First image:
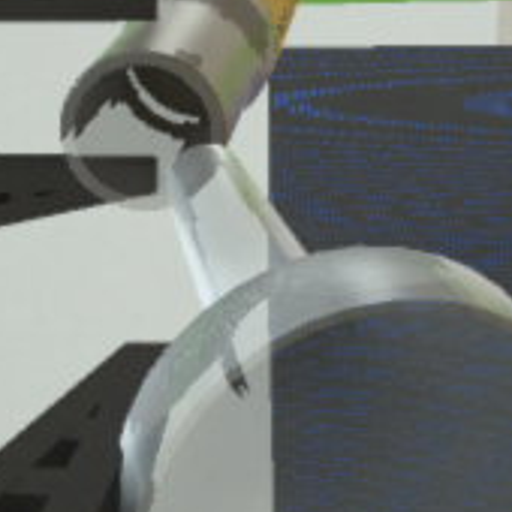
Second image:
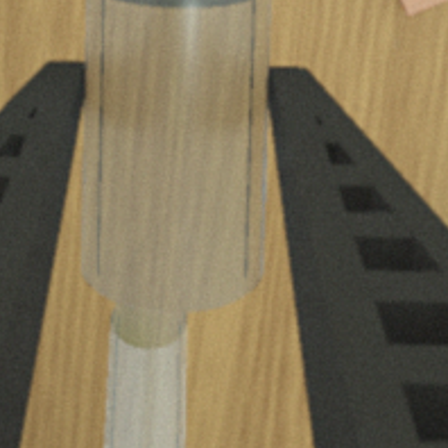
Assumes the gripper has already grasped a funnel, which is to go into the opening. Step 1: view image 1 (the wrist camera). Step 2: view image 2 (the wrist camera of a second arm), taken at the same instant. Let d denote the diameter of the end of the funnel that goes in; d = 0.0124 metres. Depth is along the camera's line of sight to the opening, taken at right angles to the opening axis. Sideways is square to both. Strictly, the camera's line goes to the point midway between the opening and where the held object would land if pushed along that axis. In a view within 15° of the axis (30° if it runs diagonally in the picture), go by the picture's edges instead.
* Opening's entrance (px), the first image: [142, 132]
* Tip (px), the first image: [205, 182]
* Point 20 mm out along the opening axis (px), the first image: [112, 177]
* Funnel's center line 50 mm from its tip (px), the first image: [294, 357]
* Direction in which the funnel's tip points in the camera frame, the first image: [-0.27, -0.21, 0.94]
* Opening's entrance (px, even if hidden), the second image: [172, 267]
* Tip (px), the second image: [148, 318]
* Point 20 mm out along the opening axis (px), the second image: [168, 427]
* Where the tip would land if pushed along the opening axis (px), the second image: [151, 230]
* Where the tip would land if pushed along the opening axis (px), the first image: [217, 155]
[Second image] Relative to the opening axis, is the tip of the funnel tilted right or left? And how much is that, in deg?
Right, 1 deg
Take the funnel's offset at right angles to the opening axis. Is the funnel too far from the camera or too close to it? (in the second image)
Too far from the camera, by 9.9 mm.
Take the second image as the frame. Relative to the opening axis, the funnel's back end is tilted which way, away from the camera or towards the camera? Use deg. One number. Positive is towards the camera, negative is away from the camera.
-17
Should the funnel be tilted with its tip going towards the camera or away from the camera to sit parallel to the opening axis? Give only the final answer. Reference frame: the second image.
Away
